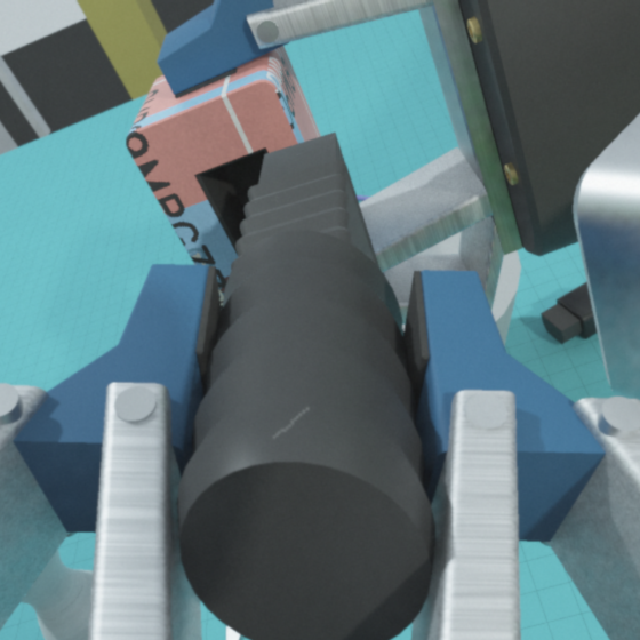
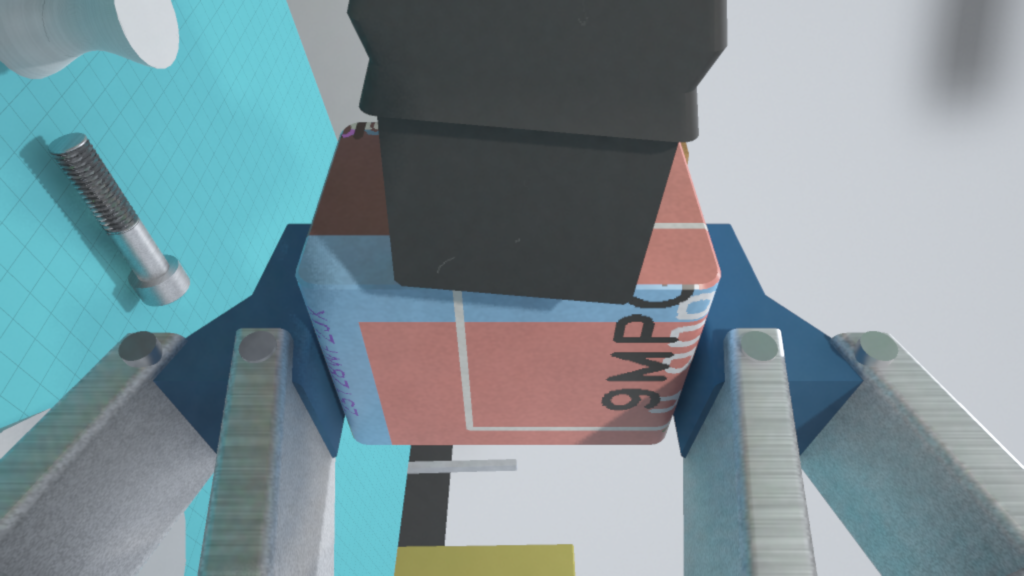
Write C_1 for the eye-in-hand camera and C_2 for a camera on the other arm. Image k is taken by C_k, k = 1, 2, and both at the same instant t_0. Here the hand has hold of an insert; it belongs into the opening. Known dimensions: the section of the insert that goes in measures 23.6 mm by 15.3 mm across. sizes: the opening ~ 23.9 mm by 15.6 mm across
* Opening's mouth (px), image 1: (254, 210)
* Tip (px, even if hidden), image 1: (317, 192)
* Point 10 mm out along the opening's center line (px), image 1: (251, 231)
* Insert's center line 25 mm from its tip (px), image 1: (316, 245)
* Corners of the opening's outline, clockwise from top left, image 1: (199, 176), (263, 151), (305, 241), (245, 262)
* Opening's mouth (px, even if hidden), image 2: (502, 200)
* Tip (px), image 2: (516, 246)
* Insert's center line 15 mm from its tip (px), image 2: (527, 126)
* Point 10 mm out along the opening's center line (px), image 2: (501, 136)
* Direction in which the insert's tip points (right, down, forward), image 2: [-0.06, 0.68, 0.73]
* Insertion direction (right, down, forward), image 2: [0.00, 0.68, 0.73]
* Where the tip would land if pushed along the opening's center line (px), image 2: (516, 289)
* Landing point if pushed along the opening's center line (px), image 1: (317, 178)
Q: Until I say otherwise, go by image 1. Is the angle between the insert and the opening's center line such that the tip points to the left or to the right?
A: Right
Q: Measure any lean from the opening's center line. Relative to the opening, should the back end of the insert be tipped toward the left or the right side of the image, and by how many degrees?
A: Toward the right side, 1.7 degrees
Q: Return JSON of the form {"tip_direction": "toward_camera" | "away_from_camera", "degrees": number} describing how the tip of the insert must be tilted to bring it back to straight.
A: {"tip_direction": "toward_camera", "degrees": 3.0}
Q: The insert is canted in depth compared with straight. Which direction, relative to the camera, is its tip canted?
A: Away from the camera
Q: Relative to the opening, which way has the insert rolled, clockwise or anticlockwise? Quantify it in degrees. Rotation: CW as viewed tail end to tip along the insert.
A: Clockwise, 3.3 deg
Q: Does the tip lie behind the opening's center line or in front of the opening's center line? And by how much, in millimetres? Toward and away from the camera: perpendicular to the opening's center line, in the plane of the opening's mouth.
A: In front, 8.6 mm
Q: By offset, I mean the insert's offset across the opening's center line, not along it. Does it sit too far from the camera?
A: No.
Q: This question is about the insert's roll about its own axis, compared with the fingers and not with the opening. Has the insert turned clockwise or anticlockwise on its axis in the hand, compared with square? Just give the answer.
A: Anticlockwise
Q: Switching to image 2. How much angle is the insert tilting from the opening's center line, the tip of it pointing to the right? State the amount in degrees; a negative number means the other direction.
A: -3.5
